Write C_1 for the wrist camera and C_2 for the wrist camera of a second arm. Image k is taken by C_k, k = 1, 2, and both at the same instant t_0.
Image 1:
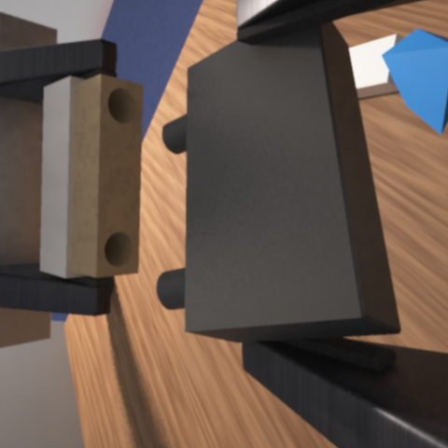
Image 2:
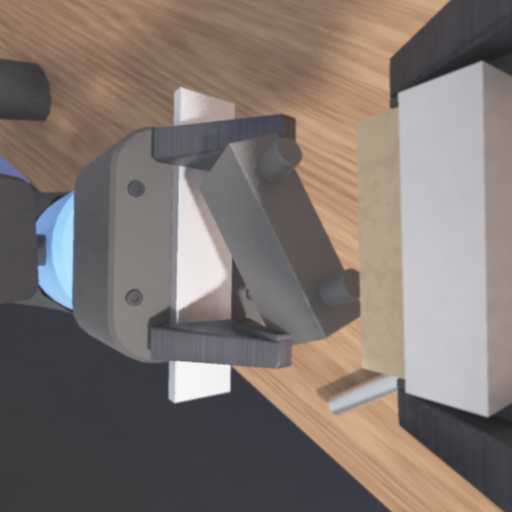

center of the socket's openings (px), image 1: [120, 177]
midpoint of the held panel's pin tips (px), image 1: [168, 209]
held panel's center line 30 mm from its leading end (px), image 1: [318, 161]
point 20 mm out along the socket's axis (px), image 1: [183, 174]
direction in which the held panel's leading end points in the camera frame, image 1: [-0.73, 0.24, 0.64]
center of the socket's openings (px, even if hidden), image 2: [380, 245]
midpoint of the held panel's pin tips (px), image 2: [322, 216]
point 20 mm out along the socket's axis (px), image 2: [310, 248]
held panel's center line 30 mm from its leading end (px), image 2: [265, 254]
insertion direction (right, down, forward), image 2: [0.64, 0.01, -0.77]
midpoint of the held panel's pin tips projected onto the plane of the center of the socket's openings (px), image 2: [379, 209]
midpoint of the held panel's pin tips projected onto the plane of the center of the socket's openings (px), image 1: [120, 207]

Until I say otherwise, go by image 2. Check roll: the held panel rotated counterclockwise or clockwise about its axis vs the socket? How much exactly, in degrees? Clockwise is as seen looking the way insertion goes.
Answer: clockwise, 18°

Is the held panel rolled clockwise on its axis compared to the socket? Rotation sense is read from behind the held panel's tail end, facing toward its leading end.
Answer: yes

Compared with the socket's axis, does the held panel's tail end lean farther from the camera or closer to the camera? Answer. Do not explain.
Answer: farther

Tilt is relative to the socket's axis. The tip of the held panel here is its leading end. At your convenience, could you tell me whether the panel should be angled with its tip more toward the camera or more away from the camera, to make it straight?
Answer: Away

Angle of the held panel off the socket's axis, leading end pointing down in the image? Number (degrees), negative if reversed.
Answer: -16

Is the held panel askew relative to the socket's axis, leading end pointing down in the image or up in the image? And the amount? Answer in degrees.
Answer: up, 16°

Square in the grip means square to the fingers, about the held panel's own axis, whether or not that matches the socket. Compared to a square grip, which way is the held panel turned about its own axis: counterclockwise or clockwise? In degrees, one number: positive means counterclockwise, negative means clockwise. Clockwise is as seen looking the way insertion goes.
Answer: -23

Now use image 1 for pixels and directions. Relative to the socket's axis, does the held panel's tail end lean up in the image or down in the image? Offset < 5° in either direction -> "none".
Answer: up

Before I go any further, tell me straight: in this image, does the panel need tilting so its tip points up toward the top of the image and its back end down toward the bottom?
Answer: Yes

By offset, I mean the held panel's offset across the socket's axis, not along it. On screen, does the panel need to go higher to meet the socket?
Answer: Yes

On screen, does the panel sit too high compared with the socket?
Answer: No

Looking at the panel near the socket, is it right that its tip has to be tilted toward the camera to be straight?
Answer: No

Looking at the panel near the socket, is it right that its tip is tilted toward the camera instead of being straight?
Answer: Yes
